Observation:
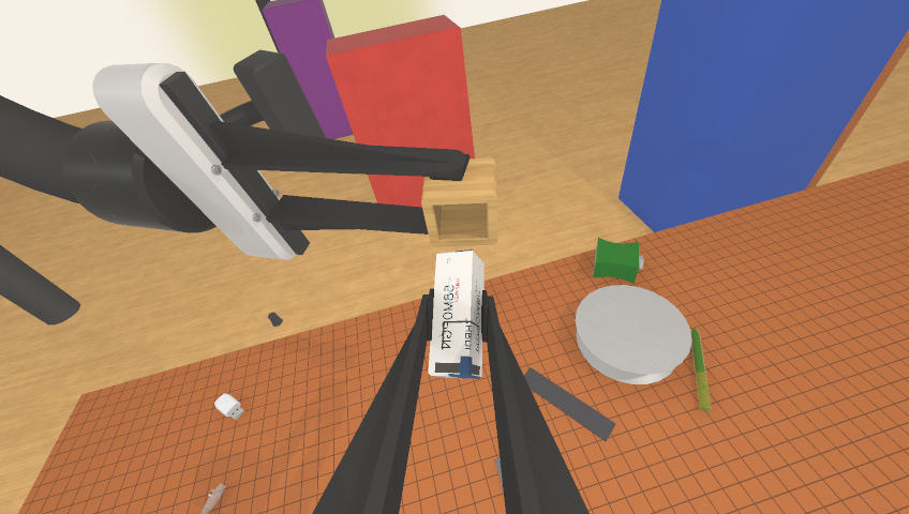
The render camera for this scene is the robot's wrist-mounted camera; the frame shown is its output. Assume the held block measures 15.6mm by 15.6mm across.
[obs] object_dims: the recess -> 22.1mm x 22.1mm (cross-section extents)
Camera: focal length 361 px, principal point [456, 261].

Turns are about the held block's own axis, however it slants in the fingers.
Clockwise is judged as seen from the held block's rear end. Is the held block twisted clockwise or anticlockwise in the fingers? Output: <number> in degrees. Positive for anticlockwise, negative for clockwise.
21
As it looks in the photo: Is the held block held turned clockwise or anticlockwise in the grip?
Anticlockwise
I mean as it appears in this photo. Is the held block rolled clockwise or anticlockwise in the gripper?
Anticlockwise
